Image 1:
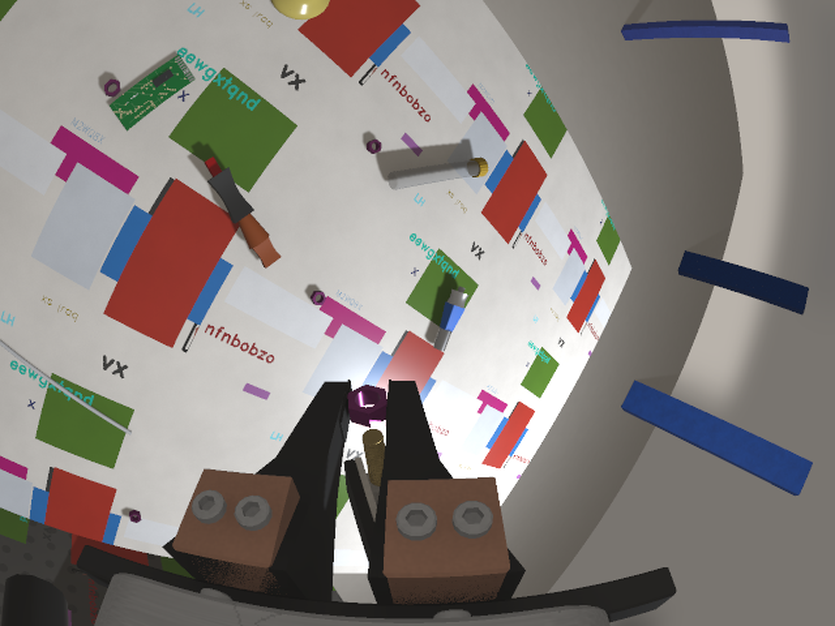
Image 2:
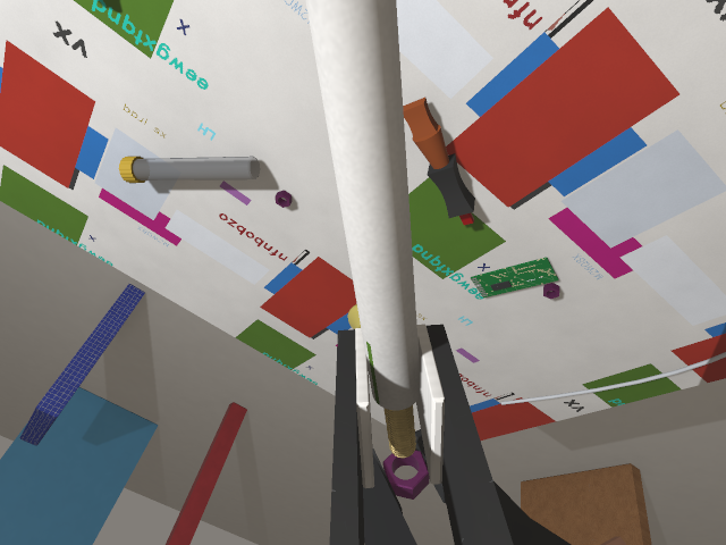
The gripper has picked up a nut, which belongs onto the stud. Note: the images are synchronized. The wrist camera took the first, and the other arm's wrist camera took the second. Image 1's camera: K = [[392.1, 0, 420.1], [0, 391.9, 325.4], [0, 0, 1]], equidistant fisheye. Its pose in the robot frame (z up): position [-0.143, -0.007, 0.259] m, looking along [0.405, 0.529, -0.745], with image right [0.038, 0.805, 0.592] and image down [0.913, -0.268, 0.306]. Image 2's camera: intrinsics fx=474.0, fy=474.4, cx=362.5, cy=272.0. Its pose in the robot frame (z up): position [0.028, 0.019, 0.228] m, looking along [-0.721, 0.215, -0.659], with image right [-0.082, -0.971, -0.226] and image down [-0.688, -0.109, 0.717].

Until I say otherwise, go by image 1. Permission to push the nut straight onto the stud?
Yes. It's lined up and straight, so push it straight on.
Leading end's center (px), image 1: (369,413)
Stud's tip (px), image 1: (372,435)
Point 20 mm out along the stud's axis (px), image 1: (364,379)
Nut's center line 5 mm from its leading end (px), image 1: (367,398)
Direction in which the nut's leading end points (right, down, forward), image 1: [0.01, 0.85, 0.53]
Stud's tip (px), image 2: (402,446)
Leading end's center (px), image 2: (405,466)
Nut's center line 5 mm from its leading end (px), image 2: (406,477)
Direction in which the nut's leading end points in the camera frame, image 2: [-0.11, -0.78, -0.62]
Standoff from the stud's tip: 8.7 mm
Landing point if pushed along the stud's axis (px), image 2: (402,446)
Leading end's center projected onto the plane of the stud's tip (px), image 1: (372,436)
